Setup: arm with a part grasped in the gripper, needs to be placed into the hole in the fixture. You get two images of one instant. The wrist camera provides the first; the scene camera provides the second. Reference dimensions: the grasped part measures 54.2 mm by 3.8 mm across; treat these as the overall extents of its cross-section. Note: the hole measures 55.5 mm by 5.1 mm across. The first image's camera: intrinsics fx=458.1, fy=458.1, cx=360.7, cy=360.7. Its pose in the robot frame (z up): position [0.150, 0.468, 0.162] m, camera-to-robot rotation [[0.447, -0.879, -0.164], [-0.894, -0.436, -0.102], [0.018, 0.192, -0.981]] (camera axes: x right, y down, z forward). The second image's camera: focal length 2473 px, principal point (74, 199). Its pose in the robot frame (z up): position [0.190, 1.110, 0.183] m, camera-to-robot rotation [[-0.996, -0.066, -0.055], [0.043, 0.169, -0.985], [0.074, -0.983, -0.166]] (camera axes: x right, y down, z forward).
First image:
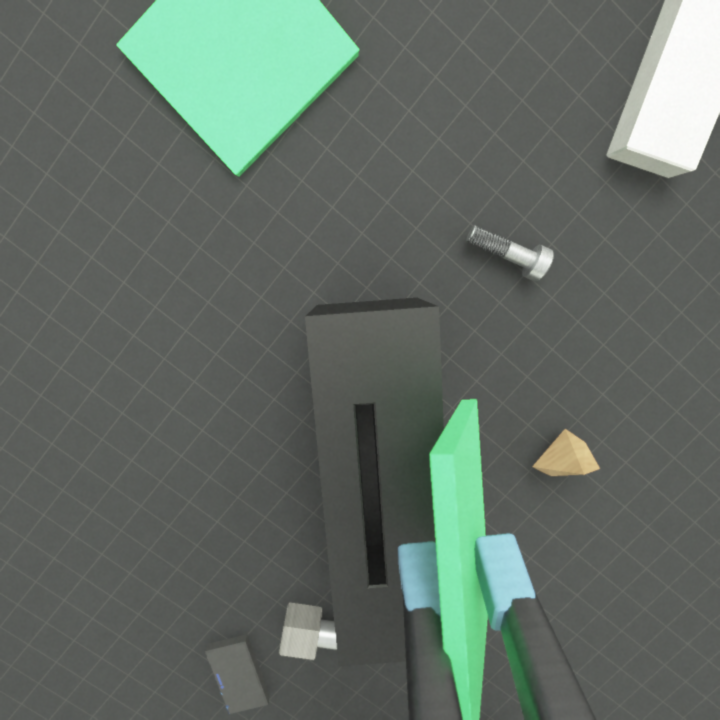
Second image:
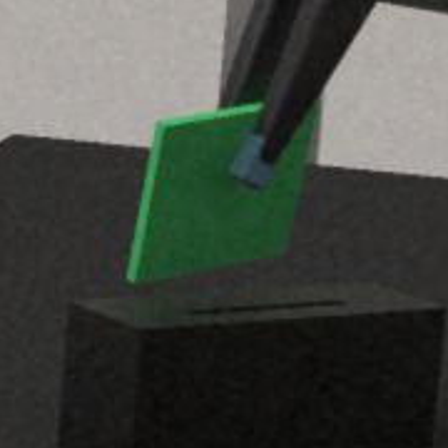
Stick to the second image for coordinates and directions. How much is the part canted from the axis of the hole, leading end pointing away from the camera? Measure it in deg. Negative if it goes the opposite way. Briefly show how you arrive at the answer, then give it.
If it were straight, the part would be seen about 79° from end-on
It's seen about 60° from end-on
Its rear end leans 79 - 60 = 19° nearer to the camera, so its leading end points further from the camera
Final answer: 19
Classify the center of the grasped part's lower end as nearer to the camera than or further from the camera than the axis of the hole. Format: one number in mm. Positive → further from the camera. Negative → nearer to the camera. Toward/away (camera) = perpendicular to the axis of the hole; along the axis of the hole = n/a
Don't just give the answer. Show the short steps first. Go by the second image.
The second image: leading end at (207, 265), hole at (267, 307)
The first image: leading end at (475, 498), hole at (371, 499)
Let g be the gap along the axis, d the offset away from the second image's camera, and s the offset to the right in the second image
s ≈ -18.1 mm
In the second image it looks 10.3 mm out along the axis: 0.98 g + 0.2 d = 10.3
In the first image it looks 28.1 mm across the axis (right is positive): 0.78 d - 0.62 s = 28.1
Solving: g = 6.1 mm, d = 21.6 mm
Final answer: 21.6
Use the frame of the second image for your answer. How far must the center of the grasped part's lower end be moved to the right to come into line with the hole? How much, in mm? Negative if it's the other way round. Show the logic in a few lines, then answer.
Leading end at (207, 265), hole at (267, 307)
Gap along the axis ≈ 6.1 mm
Pushed straight in, it lands at (205, 286)
Its miss has a component of 63.6 px to the left
Scale that way ≈ 3.52 px/mm
Offset = 63.6 / 3.52 = 18.1 mm
Final answer: 18.1
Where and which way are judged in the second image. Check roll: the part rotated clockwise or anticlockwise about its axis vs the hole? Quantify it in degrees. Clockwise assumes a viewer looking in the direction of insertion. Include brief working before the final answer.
Across its leading end, its midline runs from (130, 281) to (281, 250)
Matched to the hole, that would run from (129, 280) to (283, 251)
So it's rolled about 2° anticlockwise
Final answer: 2 deg anticlockwise
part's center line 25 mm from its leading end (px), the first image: (467, 542)
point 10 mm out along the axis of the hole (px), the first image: (372, 518)
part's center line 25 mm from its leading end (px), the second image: (223, 190)
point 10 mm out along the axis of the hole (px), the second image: (270, 272)
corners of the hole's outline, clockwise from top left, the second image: (182, 310), (338, 300), (350, 303), (193, 314)
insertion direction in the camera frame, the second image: [-0.07, 0.98, 0.17]
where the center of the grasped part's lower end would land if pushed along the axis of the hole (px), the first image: (470, 488)
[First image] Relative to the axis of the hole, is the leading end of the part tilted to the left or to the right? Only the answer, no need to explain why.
right
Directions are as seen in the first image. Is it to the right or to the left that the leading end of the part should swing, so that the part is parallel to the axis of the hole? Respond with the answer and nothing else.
left
